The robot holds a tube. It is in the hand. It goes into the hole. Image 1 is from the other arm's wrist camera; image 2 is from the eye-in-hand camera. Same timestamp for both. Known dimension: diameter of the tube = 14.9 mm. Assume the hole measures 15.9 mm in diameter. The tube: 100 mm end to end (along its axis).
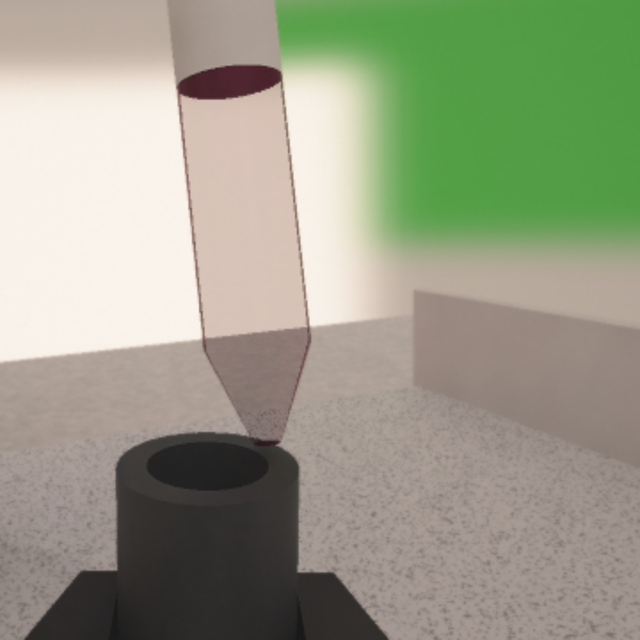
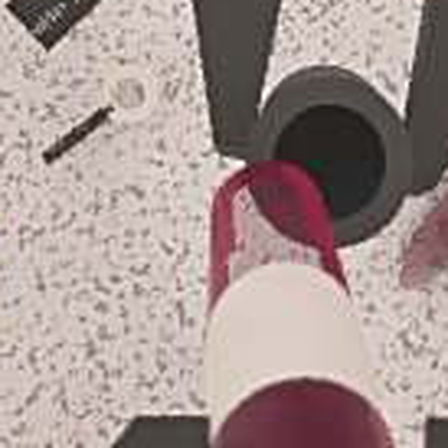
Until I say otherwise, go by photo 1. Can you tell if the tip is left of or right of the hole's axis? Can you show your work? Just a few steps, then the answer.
Tip at (267, 442), hole at (207, 464)
Gap along the axis ≈ 1.0 mm
Pushed straight in, it lands at (267, 449)
Its miss has a component of 59.9 px right
Scale that way ≈ 7.49 px/mm
Offset = 59.9 / 7.49 = 8.0 mm
=> right
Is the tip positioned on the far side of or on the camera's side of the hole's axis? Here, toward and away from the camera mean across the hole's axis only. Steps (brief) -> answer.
Tip at (267, 442), hole at (207, 464)
Gap along the axis ≈ 1.0 mm
Pushed straight in, it lands at (267, 449)
Its miss has a component of 15.9 px away from the camera
Scale that way ≈ 2.87 px/mm
Offset = 15.9 / 2.87 = 5.5 mm
=> far side
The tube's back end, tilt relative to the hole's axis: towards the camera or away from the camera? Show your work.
If it were straight, the tube would be seen about 69° from end-on
It's seen about 77° from end-on
Its back end leans 77 - 69 = 8° away from the camera, so its tip points towards the camera
=> away
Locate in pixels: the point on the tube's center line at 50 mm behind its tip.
(229, 84)
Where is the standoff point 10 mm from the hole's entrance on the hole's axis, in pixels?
(207, 388)
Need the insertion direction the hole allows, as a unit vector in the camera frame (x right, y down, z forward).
[0.00, 0.99, 0.10]
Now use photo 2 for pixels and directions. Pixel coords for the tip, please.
(263, 188)
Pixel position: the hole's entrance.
(329, 162)
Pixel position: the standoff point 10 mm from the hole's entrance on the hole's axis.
(330, 170)
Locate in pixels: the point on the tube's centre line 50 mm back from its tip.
(283, 337)
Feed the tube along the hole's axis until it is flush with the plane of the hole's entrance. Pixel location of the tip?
(263, 187)
